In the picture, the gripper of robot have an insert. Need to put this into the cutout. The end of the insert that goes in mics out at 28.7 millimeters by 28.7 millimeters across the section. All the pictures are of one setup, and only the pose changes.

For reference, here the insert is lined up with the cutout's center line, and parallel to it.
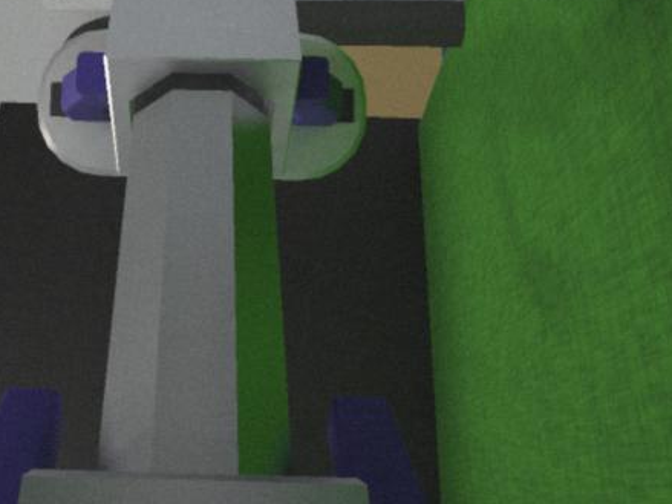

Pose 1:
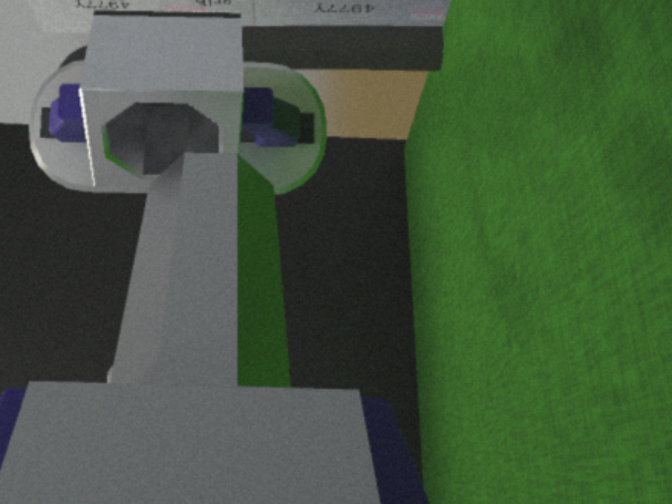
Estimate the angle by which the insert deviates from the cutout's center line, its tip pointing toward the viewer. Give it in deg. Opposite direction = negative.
-21
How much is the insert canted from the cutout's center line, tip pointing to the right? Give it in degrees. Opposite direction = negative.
2
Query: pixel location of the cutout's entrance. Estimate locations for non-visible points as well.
(163, 143)

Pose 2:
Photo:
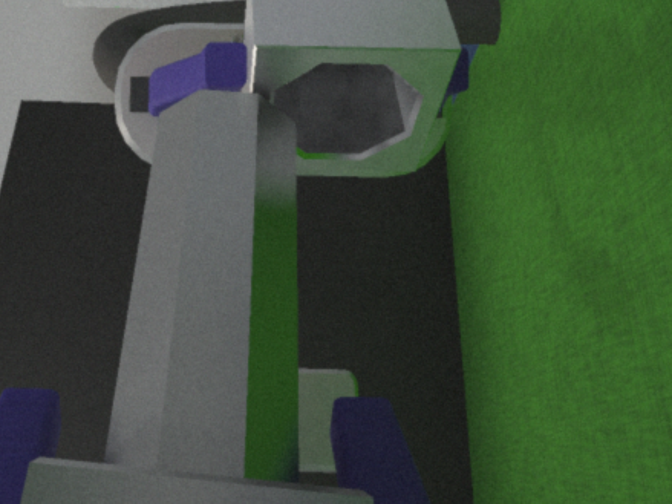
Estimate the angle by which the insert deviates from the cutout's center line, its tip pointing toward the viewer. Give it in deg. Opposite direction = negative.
-1
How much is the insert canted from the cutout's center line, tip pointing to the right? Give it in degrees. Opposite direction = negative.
4
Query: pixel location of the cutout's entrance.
(342, 115)

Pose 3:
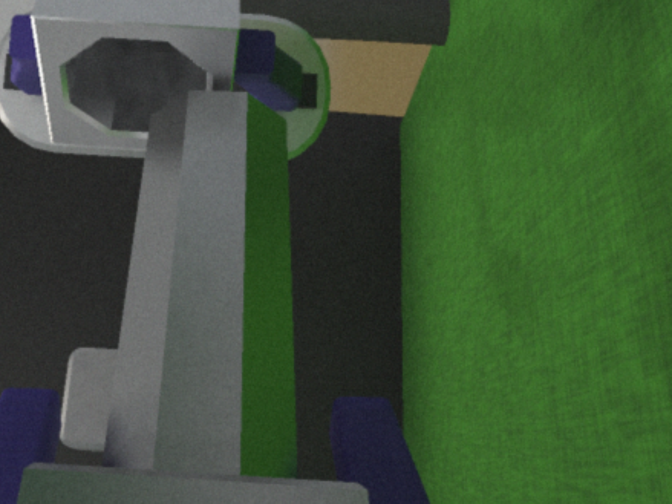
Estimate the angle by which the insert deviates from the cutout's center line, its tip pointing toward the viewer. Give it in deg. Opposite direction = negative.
-1
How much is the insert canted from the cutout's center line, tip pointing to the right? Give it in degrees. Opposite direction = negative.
1
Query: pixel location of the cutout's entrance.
(136, 92)

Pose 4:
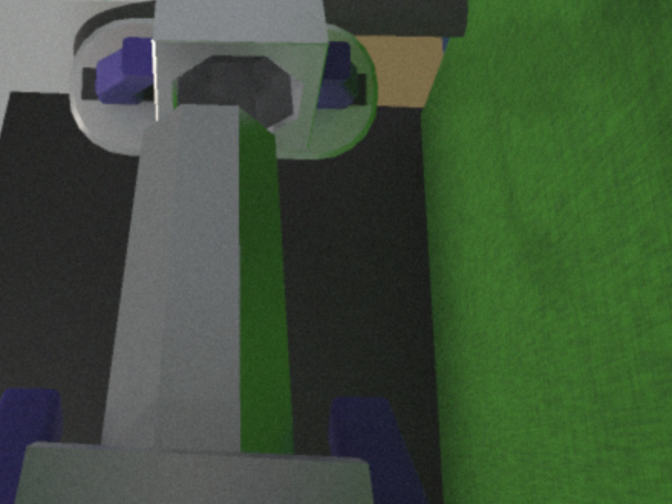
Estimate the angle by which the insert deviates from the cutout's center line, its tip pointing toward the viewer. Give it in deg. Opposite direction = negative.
-7
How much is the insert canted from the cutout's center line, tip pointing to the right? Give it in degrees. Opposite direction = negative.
1
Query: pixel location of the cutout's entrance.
(236, 100)

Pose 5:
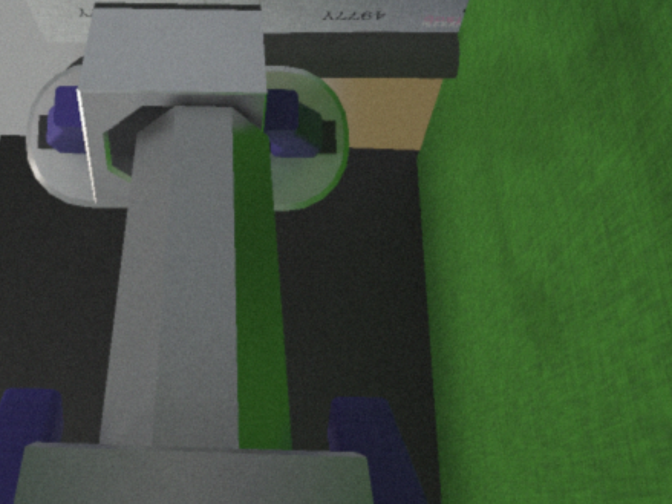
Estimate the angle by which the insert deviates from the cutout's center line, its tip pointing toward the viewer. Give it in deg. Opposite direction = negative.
-4
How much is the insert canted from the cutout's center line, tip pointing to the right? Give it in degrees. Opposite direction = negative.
0
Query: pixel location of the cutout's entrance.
(173, 153)

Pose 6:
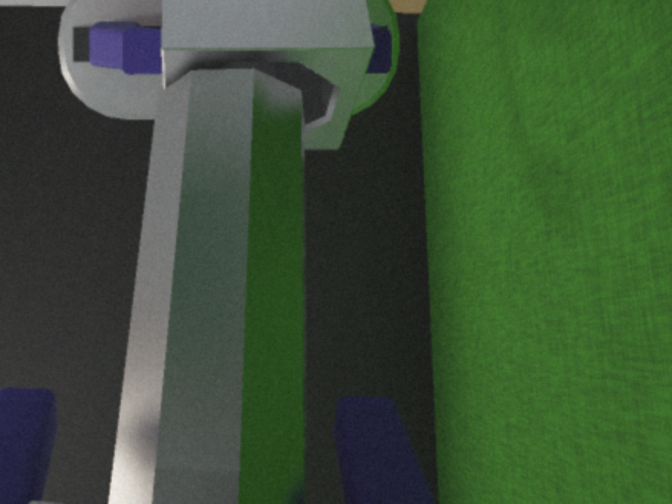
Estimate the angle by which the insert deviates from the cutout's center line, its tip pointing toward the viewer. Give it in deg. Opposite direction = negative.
2
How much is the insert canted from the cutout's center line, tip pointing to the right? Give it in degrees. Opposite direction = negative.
5
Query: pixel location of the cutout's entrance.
(259, 105)

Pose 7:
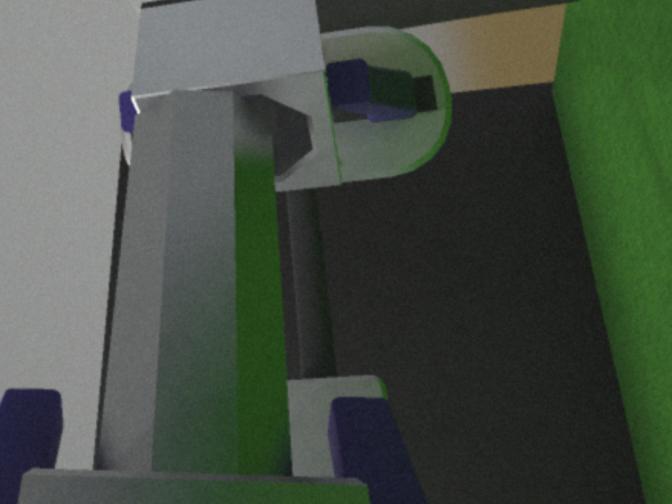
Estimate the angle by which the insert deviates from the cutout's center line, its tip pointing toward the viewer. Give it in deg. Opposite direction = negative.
0
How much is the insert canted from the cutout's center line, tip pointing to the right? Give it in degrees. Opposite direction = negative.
0
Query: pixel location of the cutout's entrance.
(243, 144)
